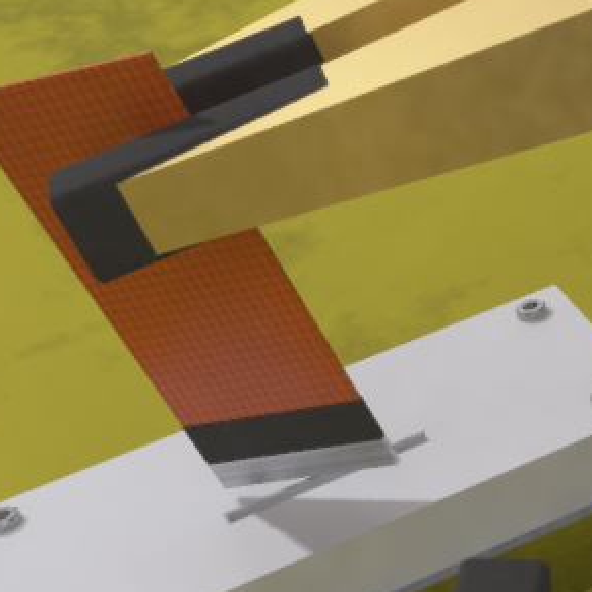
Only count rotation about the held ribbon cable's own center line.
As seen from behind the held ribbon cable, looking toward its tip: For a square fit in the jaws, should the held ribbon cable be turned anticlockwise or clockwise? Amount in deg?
Anticlockwise, 32°

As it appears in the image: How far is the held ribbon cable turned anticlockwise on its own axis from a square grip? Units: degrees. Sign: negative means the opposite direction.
-32
